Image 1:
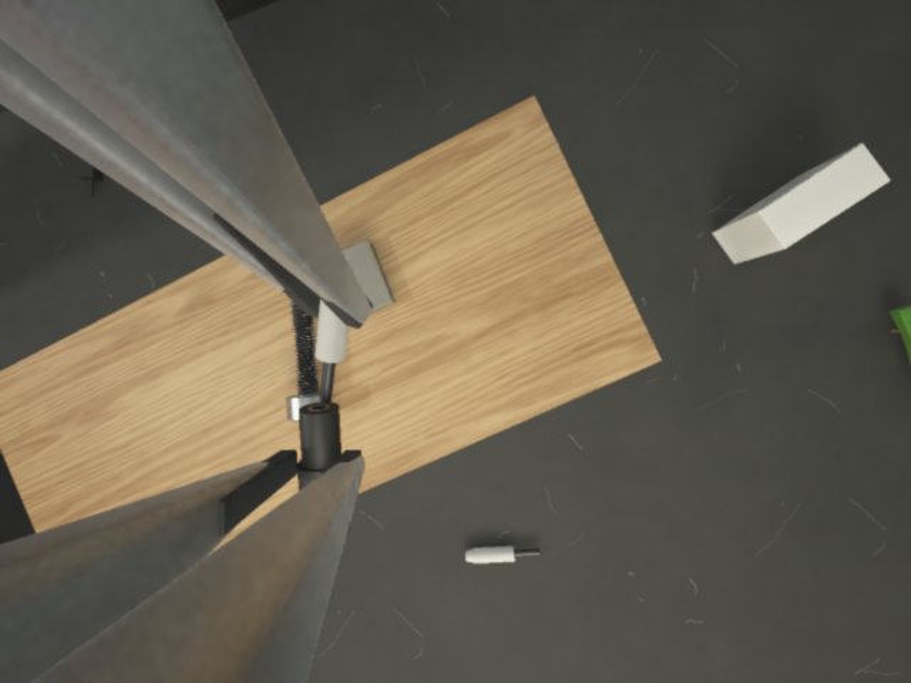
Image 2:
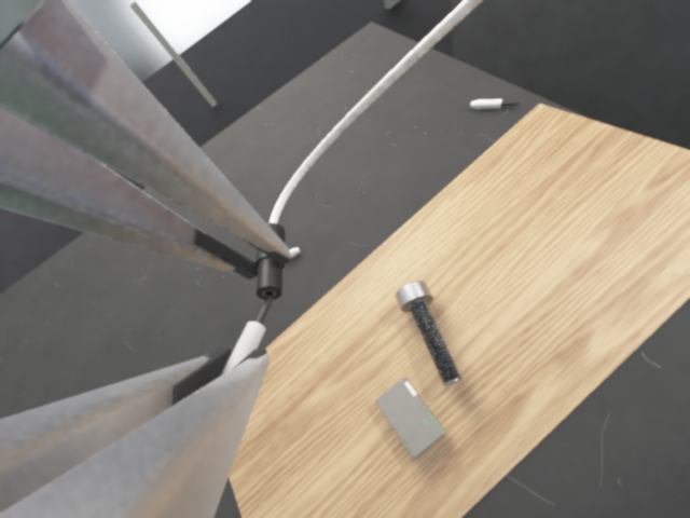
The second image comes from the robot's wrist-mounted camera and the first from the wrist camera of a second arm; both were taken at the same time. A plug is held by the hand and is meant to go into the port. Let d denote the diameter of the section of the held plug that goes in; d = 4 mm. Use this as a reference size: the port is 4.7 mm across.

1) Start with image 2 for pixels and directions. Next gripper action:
Tilt the plug's tail end 19° right and 3° farther from the camera, pivoting on its tip. Move the plug 1 mm left and 3 mm closer to the camera. Then slide it straight in.
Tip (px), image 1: [325, 401]
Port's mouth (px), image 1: [319, 407]
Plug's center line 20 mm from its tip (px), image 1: [330, 350]
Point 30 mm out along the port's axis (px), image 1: [313, 320]
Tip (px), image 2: [270, 298]
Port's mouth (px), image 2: [269, 293]
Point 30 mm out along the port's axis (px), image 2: [266, 347]
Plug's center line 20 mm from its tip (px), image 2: [254, 330]
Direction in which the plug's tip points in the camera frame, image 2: [0.18, -0.67, 0.72]
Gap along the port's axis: 1 mm
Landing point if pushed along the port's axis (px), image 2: [270, 296]
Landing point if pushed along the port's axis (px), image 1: [325, 405]

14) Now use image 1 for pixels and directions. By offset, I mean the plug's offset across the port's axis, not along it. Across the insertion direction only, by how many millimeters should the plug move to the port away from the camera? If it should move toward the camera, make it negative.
-2 mm

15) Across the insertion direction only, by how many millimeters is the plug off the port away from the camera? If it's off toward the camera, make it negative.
+2 mm

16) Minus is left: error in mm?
2 mm
